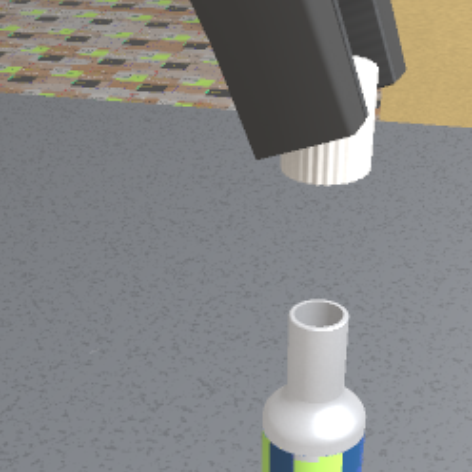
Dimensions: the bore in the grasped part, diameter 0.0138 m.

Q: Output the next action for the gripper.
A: It's lined up and straight, so guide it straight on.

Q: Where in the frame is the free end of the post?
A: (318,314)

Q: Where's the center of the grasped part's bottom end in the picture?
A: (325,167)

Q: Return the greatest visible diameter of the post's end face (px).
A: 60 px

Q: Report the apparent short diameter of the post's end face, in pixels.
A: 31 px

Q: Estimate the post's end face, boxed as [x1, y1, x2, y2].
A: [288, 299, 348, 329]

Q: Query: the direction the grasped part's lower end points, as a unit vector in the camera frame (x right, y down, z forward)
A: [0.03, 0.77, 0.64]

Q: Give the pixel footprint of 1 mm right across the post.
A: 4.5

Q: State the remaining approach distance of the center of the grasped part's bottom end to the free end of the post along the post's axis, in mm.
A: 33.9 mm

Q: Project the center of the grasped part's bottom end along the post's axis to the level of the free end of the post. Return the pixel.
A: (318,314)
